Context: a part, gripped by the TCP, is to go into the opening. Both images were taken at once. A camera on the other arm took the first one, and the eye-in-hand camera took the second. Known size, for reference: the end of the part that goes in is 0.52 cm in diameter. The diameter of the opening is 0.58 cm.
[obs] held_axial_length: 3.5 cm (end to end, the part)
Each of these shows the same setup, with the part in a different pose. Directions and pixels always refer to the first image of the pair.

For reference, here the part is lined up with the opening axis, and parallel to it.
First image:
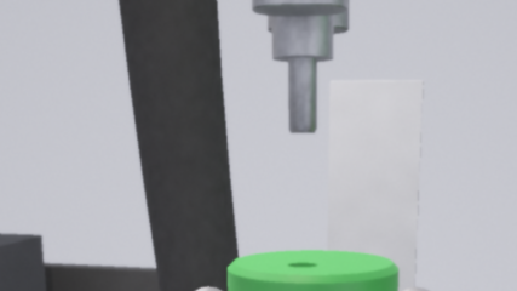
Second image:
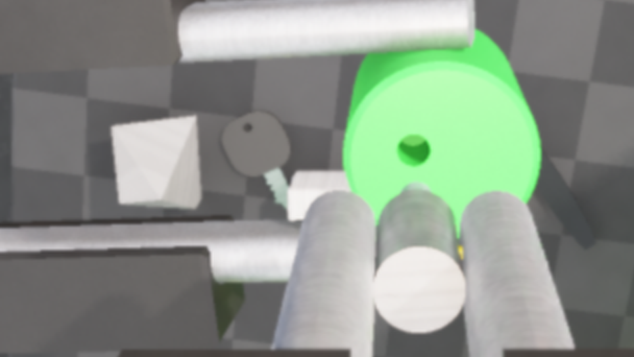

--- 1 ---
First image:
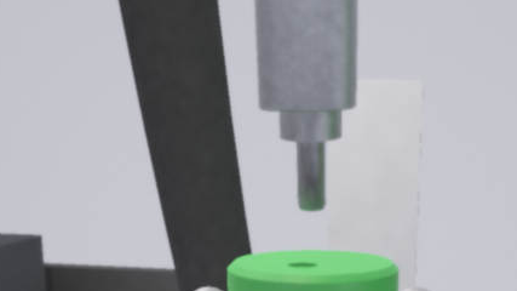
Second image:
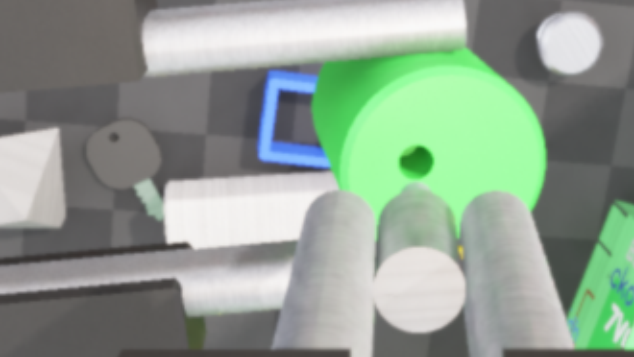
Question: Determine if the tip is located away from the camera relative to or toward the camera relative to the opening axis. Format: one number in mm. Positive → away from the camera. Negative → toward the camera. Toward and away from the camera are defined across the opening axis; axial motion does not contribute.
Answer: -2.3
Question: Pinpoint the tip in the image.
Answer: (311, 208)
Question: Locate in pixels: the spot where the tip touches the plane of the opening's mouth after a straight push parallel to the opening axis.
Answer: (311, 267)

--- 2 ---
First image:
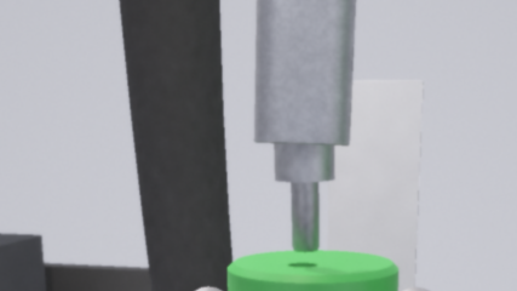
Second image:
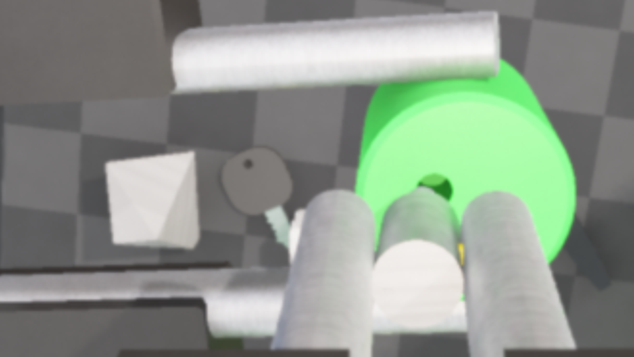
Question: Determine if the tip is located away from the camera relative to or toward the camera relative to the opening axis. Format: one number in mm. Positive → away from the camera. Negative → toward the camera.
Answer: -2.0
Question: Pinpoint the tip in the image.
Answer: (306, 250)
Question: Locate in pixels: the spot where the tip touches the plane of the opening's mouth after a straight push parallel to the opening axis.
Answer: (306, 266)

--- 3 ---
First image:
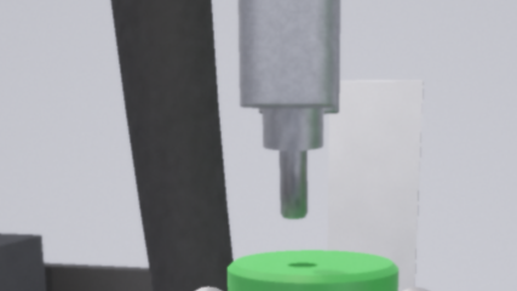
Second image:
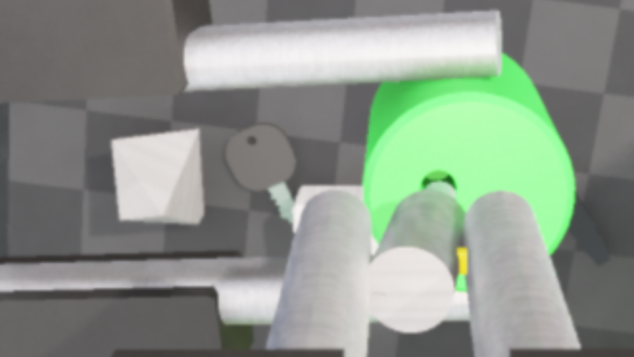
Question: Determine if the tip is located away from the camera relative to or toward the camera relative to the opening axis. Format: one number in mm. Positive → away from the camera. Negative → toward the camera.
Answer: 0.1
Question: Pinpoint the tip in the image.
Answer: (294, 216)
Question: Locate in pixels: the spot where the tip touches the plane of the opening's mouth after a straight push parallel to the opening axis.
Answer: (294, 264)

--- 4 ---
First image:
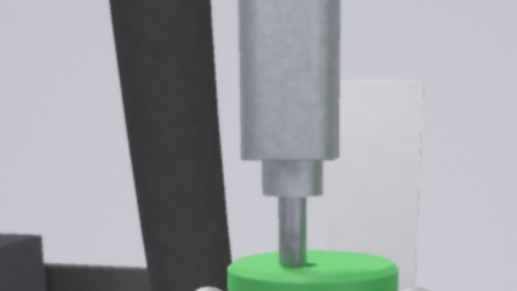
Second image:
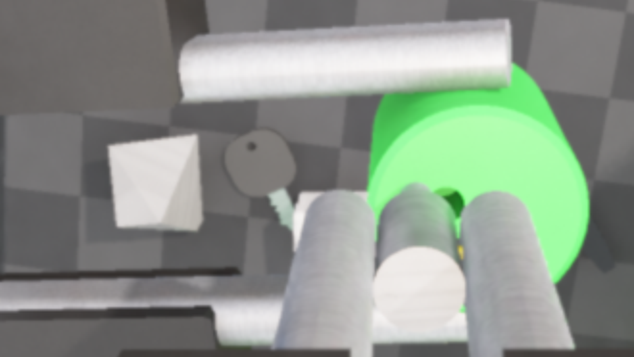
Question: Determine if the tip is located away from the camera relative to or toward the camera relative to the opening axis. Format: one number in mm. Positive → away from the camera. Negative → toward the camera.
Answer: -4.4
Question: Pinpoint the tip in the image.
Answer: (292, 266)
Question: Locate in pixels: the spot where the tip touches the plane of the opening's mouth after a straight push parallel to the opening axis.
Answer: (292, 268)

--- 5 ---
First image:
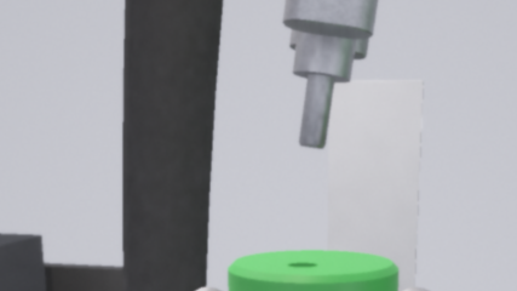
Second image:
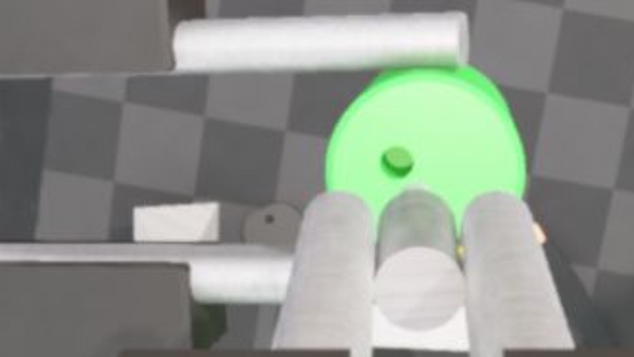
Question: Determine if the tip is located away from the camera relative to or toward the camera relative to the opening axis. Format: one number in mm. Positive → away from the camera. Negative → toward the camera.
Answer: 4.0
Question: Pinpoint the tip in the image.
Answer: (311, 147)
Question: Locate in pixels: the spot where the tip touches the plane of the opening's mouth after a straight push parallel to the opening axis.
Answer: (311, 261)
